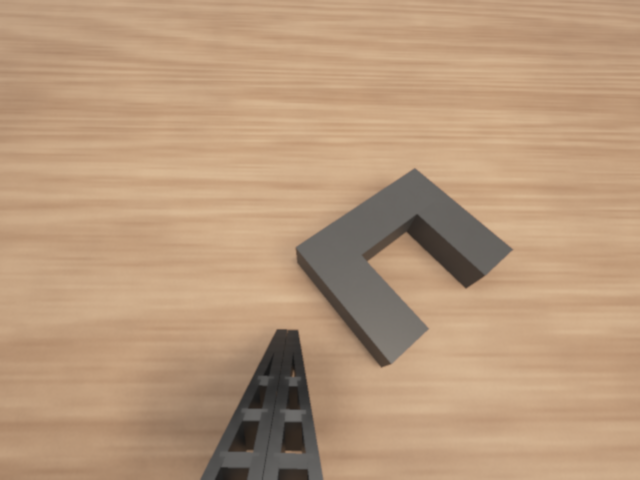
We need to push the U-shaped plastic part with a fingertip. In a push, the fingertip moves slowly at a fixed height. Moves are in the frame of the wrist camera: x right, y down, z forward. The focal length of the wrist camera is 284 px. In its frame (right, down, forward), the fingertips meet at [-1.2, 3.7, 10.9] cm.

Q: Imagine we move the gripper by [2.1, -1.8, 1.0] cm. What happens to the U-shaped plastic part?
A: It slides along with almost no turn.

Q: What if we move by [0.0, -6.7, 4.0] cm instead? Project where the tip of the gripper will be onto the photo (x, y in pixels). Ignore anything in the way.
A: [296, 182]

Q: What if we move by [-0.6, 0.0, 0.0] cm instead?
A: [272, 335]
